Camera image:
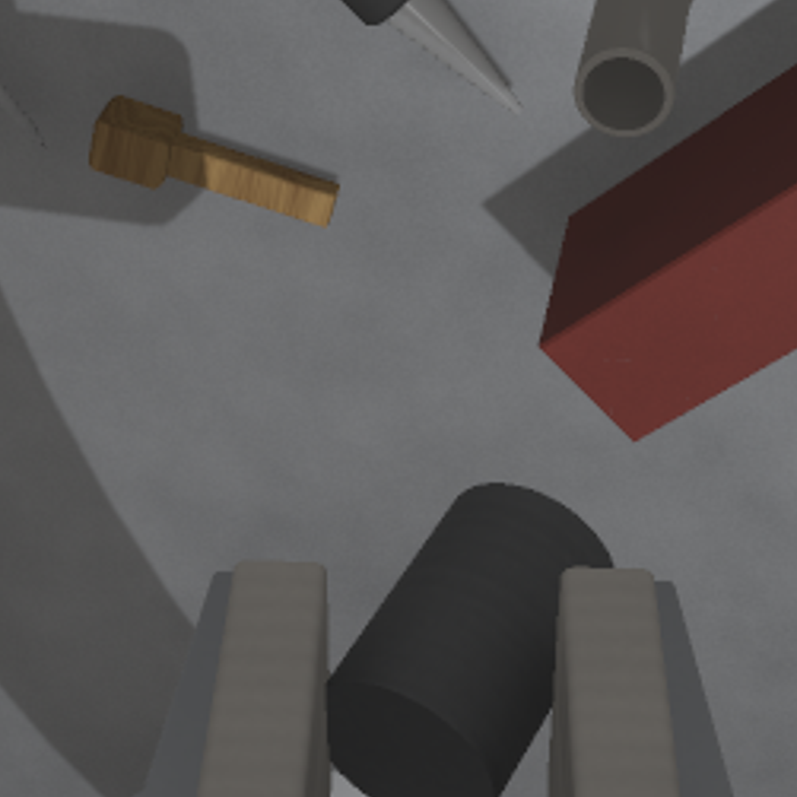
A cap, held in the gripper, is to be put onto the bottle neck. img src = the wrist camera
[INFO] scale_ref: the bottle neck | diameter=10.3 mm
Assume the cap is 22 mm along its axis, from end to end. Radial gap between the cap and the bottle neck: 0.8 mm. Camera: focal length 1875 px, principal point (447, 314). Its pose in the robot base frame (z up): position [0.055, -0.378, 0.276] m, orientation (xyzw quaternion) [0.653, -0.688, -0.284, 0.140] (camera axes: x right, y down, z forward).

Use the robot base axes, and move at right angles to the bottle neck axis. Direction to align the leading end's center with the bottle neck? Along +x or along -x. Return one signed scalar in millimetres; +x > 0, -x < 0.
9
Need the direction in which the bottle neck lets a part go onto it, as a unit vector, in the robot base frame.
[0.00, 0.00, -1.00]
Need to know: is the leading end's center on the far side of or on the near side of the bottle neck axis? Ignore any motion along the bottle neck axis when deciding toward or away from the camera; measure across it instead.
far side
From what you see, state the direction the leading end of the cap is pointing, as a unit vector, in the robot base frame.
[0.05, -0.31, -0.95]
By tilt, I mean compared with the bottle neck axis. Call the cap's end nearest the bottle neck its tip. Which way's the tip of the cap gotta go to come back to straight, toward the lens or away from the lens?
Away
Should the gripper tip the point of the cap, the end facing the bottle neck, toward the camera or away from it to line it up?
Away from it
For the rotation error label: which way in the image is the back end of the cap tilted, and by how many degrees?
Left, 16°
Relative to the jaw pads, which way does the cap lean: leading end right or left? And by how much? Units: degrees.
right, 27°
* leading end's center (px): (532, 552)
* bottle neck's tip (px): (623, 94)
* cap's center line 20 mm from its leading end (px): (413, 737)
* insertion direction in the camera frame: [0.18, -0.57, 0.80]
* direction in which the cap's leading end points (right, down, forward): [0.46, -0.59, 0.67]
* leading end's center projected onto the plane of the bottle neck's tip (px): (612, 172)
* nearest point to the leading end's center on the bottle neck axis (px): (543, 463)
